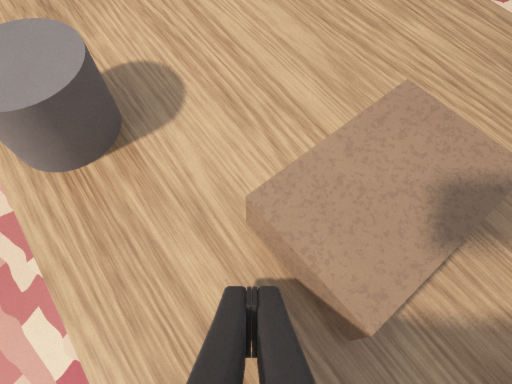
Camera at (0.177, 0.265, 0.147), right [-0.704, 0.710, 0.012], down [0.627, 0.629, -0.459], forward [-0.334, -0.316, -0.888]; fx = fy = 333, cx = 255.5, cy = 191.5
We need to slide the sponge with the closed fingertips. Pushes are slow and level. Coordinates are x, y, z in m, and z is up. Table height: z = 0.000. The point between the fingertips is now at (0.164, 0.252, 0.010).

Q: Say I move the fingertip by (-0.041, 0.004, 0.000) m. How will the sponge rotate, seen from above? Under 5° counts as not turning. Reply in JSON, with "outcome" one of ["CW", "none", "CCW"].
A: {"outcome": "none"}

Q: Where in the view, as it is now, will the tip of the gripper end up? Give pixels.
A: (326, 245)

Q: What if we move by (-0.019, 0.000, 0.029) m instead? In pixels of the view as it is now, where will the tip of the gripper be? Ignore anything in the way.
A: (292, 255)

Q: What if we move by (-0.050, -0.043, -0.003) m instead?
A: (262, 170)
